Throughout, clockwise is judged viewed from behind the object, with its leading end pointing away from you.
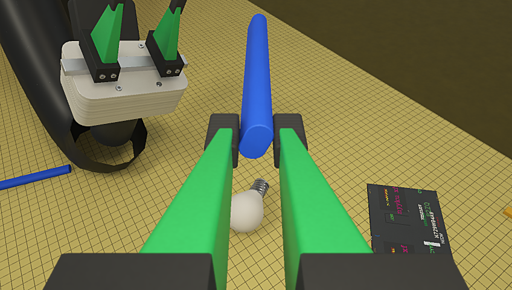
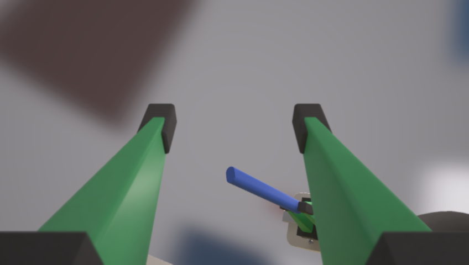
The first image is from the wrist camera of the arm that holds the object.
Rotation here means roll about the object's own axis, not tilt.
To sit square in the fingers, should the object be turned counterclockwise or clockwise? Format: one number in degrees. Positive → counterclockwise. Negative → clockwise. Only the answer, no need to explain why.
24
